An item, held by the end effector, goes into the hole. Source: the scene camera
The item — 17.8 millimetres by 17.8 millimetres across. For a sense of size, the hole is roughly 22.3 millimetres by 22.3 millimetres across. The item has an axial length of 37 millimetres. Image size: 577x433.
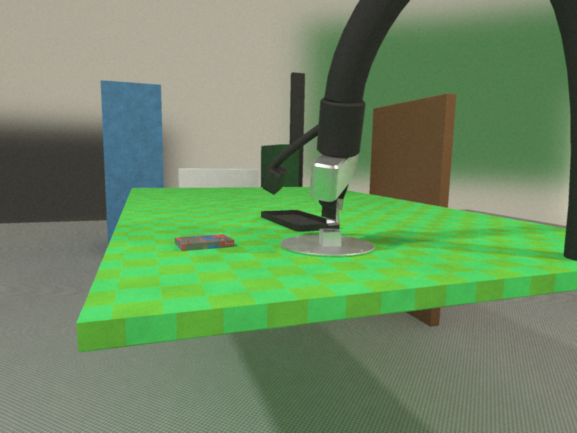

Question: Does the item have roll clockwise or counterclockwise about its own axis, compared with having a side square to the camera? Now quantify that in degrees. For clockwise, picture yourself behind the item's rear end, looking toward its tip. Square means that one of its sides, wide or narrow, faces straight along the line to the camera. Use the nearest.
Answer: Unclear from this view: probably between 40° clockwise and 2° counterclockwise. I'd look again from closer, or from another side.

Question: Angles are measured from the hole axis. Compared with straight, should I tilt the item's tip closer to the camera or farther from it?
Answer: Farther from the camera.

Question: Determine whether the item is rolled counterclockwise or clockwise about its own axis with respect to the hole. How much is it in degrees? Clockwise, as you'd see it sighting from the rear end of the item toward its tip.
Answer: Hard to tell from this view: probably between 56° clockwise and 14° clockwise. A closer look or another angle would help.

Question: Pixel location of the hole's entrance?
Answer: [330, 230]

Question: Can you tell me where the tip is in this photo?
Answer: [333, 223]

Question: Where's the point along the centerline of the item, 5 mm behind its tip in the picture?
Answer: [332, 220]

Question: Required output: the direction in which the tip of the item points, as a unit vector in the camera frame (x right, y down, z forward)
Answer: [0.02, 0.96, -0.27]
